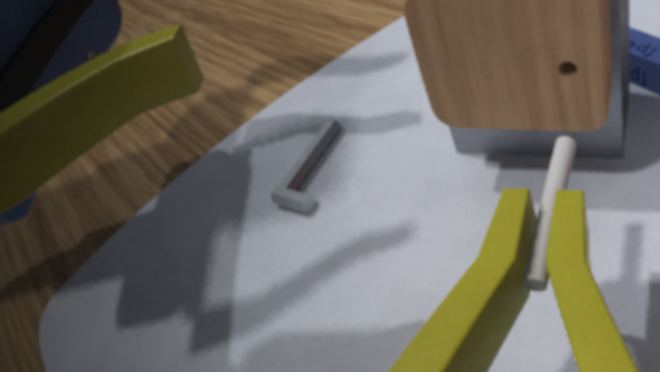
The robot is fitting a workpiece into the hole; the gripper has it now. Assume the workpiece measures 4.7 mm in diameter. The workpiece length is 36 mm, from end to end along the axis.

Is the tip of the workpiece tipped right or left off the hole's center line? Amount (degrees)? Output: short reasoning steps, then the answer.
Tip at (566, 143)
30 mm back along its center line: (540, 256)
If it were straight, that would be at (546, 255)
The difference has a component of 5.3 px left
At about 5.23 px/mm, that's 5.3 / 5.23 = 1.0 mm
Its back end leans asin(1.0 / 30) = 2° that way, so its tip points right
So: right, 2 degrees
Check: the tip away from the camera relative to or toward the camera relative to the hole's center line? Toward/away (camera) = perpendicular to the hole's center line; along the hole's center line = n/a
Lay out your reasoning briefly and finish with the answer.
Tip at (566, 143), hole at (567, 69)
Gap along the axis ≈ 24.1 mm
Pushed straight in, it lands at (579, 76)
Its miss has a component of 4.8 px away from the camera
Scale that way ≈ 3.06 px/mm
Offset = 4.8 / 3.06 = 1.6 mm
So: away
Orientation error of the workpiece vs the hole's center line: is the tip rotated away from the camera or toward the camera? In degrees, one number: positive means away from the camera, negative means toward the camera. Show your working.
If it were straight, the workpiece would be seen about 46° from end-on
It's seen about 47° from end-on
Its back end leans 47 - 46 = 1° away from the camera, so its tip points toward the camera
So: -1
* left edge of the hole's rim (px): (558, 67)
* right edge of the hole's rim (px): (577, 71)
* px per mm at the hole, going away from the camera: 3.1
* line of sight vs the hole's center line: 39 degrees
